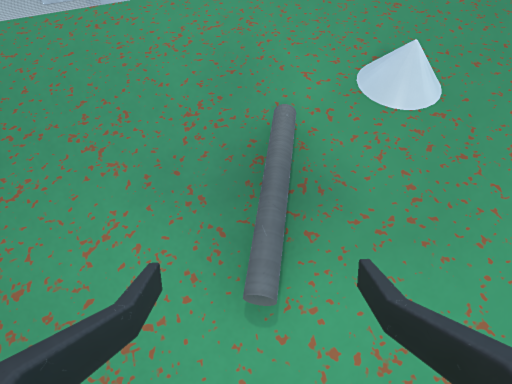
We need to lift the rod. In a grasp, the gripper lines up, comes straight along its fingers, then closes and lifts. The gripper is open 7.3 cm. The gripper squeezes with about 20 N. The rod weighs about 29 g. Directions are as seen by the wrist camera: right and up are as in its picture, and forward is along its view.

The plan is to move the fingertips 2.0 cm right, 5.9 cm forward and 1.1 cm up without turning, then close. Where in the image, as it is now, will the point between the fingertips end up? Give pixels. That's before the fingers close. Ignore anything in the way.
[294, 227]

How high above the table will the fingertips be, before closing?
1.0 cm

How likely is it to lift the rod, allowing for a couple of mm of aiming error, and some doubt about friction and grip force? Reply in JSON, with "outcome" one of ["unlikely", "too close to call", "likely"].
{"outcome": "likely"}

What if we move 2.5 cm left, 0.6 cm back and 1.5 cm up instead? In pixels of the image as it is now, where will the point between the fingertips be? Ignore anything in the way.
[188, 238]

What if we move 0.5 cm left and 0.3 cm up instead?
[247, 267]

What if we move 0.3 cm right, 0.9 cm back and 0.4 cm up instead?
[269, 272]

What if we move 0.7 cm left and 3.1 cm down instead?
[239, 357]
